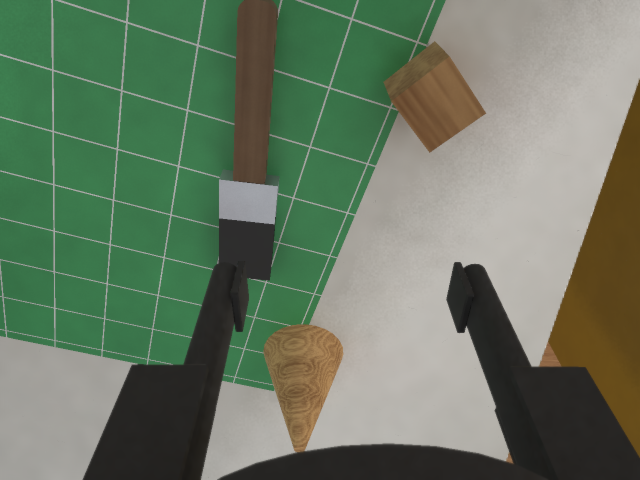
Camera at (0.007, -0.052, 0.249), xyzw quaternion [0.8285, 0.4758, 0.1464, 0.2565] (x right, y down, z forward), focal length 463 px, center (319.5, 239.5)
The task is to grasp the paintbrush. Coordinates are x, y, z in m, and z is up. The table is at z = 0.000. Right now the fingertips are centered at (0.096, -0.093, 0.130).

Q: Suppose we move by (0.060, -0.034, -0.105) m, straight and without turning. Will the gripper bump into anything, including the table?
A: No.

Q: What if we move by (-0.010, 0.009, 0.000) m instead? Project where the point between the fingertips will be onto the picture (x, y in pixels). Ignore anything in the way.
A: (358, 249)

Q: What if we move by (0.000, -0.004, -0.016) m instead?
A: (337, 256)

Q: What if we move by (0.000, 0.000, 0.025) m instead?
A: (352, 334)

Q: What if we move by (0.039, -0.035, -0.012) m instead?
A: (317, 358)

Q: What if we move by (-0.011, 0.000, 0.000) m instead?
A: (332, 257)

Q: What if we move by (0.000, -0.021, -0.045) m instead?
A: (299, 232)

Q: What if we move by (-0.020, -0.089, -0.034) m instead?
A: (139, 279)

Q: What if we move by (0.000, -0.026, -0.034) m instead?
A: (288, 251)
